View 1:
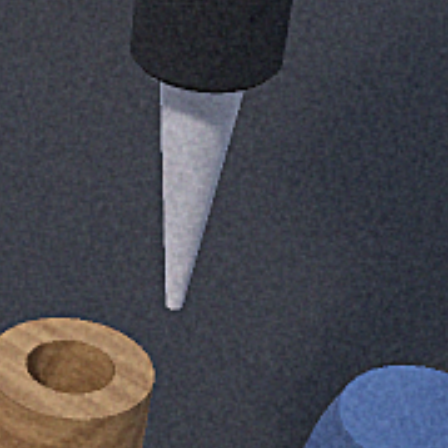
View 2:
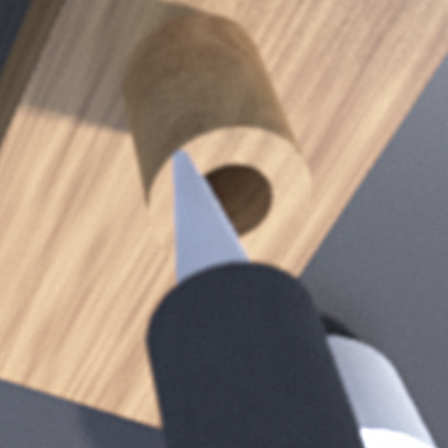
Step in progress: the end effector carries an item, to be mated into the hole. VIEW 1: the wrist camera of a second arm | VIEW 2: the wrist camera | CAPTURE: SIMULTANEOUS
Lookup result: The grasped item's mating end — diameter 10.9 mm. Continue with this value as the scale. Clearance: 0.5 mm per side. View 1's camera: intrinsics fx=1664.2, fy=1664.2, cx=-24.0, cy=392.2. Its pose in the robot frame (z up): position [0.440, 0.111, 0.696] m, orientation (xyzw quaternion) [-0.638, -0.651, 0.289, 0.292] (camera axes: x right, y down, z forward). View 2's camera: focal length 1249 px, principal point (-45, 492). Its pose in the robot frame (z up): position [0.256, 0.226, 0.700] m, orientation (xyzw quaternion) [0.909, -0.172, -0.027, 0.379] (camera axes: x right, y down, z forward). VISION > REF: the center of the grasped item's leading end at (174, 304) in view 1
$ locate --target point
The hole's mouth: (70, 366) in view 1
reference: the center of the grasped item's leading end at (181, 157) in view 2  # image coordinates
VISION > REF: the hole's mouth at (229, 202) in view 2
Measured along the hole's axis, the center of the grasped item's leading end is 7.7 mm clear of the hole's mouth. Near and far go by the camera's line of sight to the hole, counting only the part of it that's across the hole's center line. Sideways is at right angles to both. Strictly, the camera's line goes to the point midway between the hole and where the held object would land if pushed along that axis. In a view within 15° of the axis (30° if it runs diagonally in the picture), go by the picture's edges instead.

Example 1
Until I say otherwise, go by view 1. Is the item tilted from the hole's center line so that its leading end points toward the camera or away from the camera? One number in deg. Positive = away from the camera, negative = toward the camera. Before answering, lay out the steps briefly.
If it were straight, the item would be seen about 56° from end-on
It's seen about 56° from end-on
Its rear end leans 56 - 56 = 0°
Final answer: 0

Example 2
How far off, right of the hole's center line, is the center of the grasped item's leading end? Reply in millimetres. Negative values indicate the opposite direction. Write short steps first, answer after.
Leading end at (174, 304), hole at (70, 366)
Gap along the axis ≈ 7.7 mm
Pushed straight in, it lands at (166, 351)
Its miss has a component of 92.2 px right
Scale that way ≈ 7.48 px/mm
Offset = 92.2 / 7.48 = 12.3 mm
Final answer: 12.3

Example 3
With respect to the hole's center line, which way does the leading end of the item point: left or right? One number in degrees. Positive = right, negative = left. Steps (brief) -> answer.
Leading end at (174, 304)
30 mm back along its center line: (200, 101)
If it were straight, that would be at (209, 101)
The difference has a component of 9.7 px left
At about 8.27 px/mm, that's 9.7 / 8.27 = 1.2 mm
Its rear end leans asin(1.2 / 30) = 2° that way, so its leading end points right
Final answer: 2

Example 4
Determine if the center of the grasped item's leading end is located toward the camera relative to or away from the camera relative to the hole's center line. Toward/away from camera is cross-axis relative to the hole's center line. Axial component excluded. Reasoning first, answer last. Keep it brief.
View 1: leading end at (174, 304), hole at (70, 366)
View 2: leading end at (181, 157), hole at (229, 202)
Let g be the gap along the axis, d the offset away from view 1's camera, and s the offset to the right in view 1
s ≈ 12.3 mm
In view 1 it looks 9.9 mm out along the axis: 0.81 g + 0.59 d - 0.02 s = 9.9
In view 2 it looks -4.1 mm across the axis (right is positive): -0.98 d + 0.2 s = -4.1
Solving: g = 7.7 mm, d = 6.7 mm
Final answer: Away
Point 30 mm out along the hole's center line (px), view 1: (96, 169)
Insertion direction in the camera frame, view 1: [-0.07, 0.79, 0.61]
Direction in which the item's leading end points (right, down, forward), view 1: [-0.03, 0.79, 0.61]
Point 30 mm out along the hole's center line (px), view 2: (268, 328)
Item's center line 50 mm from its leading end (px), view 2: (253, 415)
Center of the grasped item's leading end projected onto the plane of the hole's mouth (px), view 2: (173, 129)

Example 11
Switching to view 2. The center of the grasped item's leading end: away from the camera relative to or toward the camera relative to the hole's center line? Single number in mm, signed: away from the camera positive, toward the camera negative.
-13.3

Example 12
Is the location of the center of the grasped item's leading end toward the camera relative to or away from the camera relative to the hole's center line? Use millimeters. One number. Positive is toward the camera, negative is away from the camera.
13.3
